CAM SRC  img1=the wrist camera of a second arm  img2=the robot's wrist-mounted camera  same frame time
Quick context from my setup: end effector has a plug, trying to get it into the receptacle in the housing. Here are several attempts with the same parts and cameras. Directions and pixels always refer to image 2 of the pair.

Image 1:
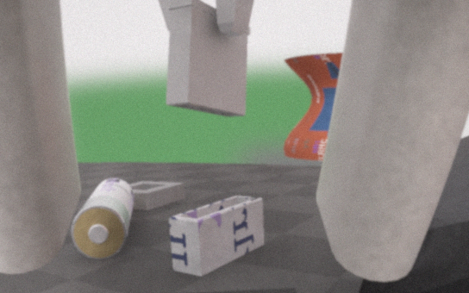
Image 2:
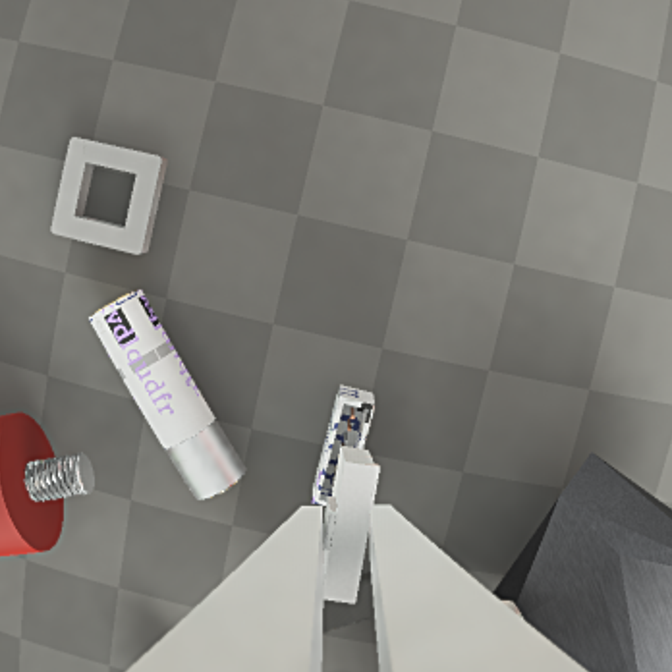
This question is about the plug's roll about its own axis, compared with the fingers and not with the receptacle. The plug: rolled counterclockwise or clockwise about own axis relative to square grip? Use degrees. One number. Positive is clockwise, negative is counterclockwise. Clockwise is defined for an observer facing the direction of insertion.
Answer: 10.9
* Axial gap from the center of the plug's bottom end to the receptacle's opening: 0.023 m

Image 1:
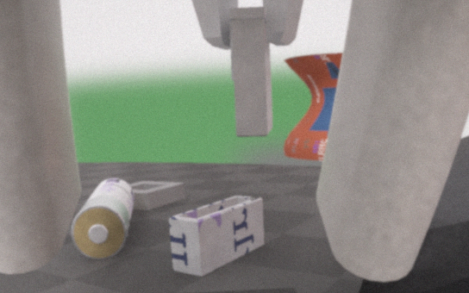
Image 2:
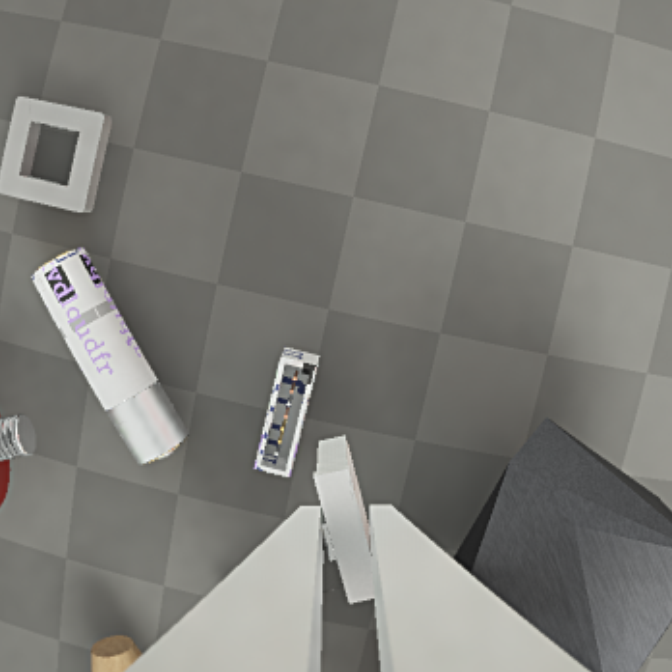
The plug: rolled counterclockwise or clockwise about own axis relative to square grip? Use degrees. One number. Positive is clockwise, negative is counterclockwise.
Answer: -12.3
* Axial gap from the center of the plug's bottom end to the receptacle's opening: 0.018 m

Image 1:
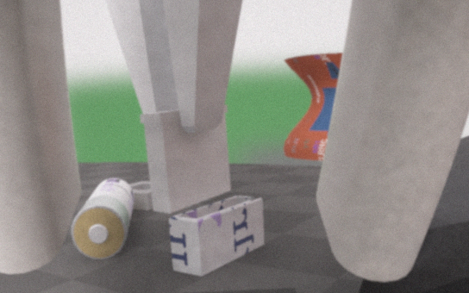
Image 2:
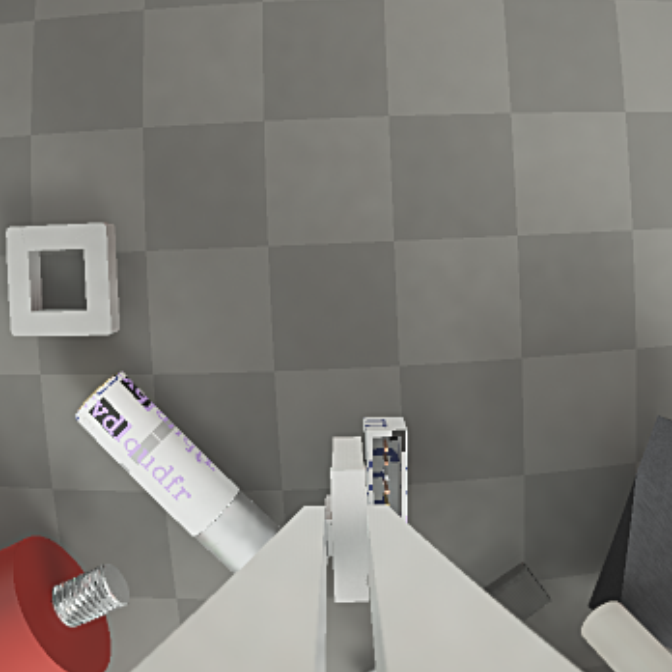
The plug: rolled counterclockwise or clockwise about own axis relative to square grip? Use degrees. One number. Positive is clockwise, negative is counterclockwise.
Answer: 0.0
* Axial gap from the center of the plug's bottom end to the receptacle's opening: 0.001 m

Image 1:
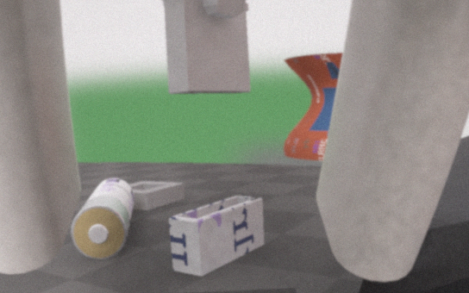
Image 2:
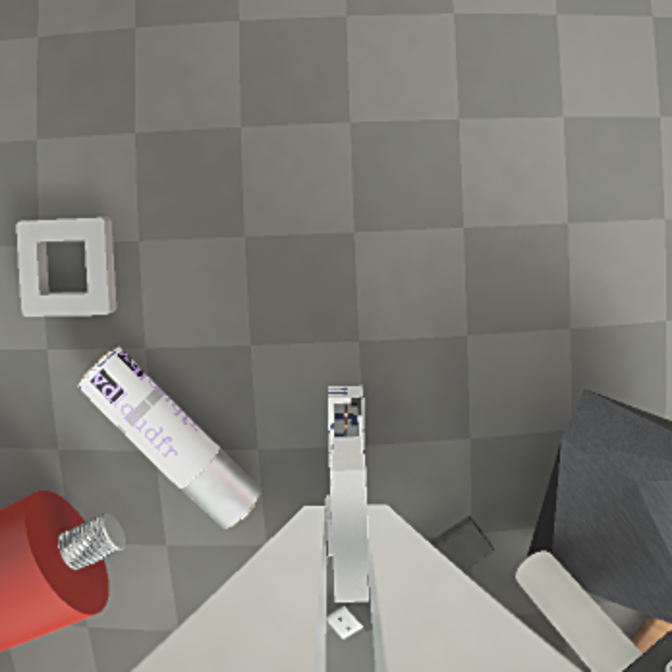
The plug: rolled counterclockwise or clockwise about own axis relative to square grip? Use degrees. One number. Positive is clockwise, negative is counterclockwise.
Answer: 0.0
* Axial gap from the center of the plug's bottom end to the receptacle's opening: 0.027 m
